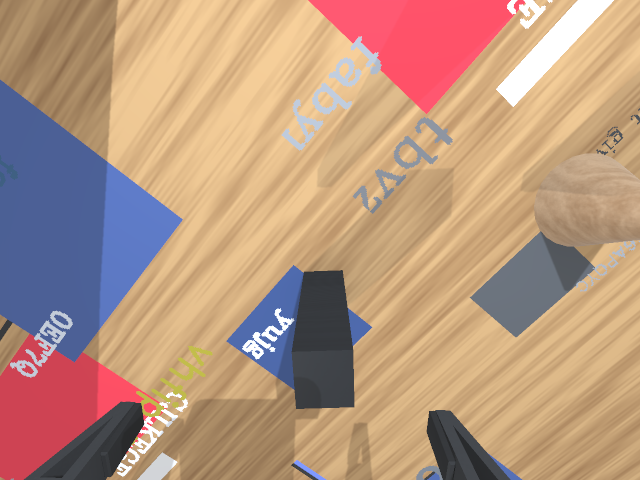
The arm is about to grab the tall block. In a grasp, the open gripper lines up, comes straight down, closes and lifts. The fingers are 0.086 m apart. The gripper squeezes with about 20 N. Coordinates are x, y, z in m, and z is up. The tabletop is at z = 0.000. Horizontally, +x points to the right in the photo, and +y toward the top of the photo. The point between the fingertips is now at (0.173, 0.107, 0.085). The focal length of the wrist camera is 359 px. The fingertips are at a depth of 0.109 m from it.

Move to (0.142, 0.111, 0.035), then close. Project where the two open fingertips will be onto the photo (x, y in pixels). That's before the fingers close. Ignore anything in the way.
(124, 320) and (322, 325)

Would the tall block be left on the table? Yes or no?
Yes

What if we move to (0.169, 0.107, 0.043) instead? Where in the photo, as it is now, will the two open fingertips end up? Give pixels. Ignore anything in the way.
(182, 339) and (389, 344)

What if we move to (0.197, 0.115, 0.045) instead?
(245, 324) and (460, 329)

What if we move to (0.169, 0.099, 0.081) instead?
(138, 426) and (406, 433)
